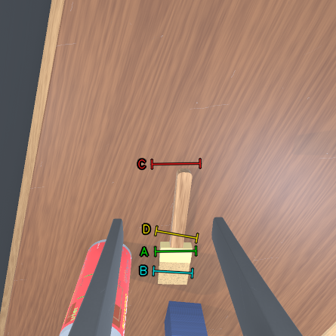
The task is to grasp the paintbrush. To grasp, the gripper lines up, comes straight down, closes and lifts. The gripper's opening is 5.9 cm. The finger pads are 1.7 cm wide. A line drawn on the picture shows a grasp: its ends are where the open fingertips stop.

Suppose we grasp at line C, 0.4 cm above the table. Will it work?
No
